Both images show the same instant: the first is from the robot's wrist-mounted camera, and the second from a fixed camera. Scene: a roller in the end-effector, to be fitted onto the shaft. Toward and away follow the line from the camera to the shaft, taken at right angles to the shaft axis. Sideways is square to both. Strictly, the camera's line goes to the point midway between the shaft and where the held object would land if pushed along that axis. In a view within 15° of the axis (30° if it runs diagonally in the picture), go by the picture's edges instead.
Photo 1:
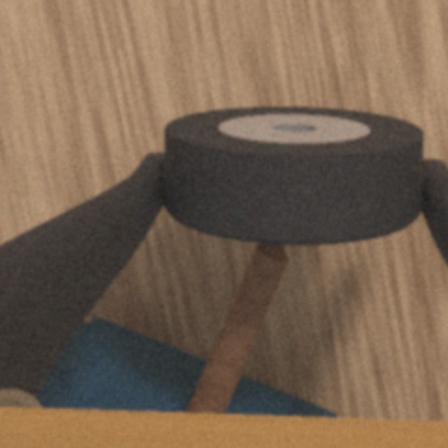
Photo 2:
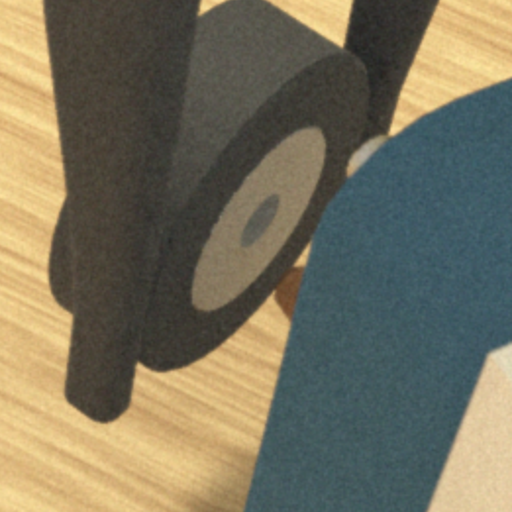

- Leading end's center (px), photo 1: (292, 209)
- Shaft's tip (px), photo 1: (275, 245)
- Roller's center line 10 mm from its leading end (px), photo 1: (293, 151)
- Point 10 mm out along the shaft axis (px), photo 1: (297, 194)
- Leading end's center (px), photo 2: (260, 221)
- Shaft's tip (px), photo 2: (290, 276)
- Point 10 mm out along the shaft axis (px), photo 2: (246, 216)
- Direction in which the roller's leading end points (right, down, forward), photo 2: [0.76, 0.57, -0.31]
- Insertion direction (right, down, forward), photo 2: [0.48, 0.76, -0.44]
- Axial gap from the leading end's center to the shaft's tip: 8 mm
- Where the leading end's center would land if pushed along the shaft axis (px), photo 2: (293, 267)
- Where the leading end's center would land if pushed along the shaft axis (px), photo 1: (275, 248)

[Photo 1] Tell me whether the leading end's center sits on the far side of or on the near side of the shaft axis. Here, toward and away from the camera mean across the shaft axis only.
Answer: Near side

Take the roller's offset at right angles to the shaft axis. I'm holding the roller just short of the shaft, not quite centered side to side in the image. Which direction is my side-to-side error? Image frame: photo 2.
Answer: Rightward.

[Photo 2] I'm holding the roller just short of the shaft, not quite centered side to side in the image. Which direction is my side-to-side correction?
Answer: Leftward.
